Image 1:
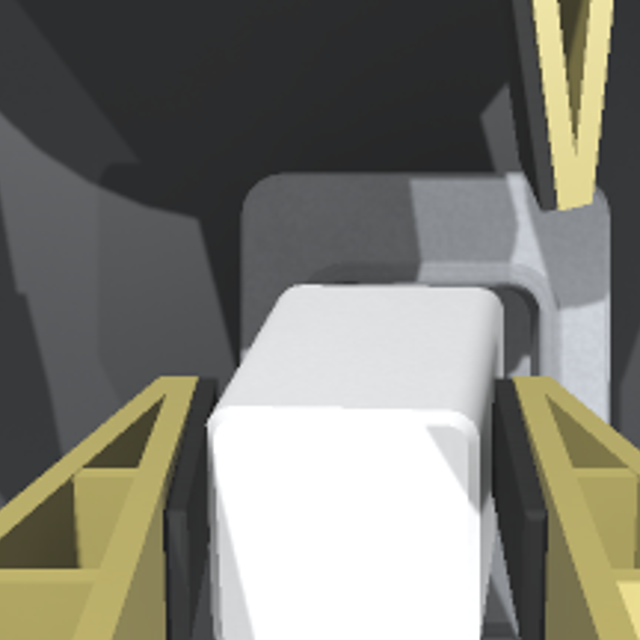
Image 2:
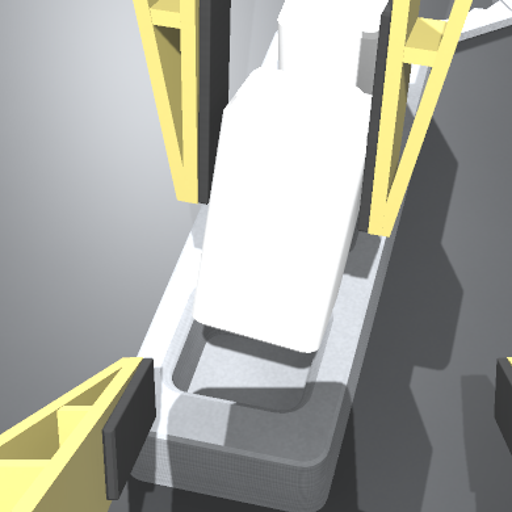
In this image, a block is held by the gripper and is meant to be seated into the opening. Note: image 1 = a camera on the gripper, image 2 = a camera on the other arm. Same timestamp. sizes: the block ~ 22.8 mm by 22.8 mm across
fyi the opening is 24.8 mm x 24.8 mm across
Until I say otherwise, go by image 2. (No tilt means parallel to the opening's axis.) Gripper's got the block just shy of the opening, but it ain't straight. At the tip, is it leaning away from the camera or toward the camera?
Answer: Toward

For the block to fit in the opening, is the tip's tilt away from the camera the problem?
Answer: No

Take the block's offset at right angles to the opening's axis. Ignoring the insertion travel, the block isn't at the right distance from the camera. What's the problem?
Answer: It's too close to the camera.

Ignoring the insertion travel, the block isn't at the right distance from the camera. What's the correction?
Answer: Move it farther from the camera.

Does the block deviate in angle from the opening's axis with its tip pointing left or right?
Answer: left

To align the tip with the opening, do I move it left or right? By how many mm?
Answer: left, 3.7 mm

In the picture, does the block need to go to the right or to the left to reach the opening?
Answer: It needs to go to the left.
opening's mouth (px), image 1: (427, 396)
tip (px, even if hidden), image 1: (391, 391)
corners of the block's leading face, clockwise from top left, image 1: (286, 291), (495, 294), (494, 490), (293, 485)
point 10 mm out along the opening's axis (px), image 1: (430, 397)
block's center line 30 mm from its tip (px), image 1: (355, 500)
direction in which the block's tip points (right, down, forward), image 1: [0.12, -0.31, 0.94]
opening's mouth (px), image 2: (248, 342)
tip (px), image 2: (266, 307)
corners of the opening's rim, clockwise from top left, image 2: (204, 283), (327, 305), (296, 407), (165, 381)
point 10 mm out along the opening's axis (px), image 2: (246, 308)
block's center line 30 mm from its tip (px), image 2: (297, 156)
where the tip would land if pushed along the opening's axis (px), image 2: (268, 349)
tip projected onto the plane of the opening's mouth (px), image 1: (389, 391)
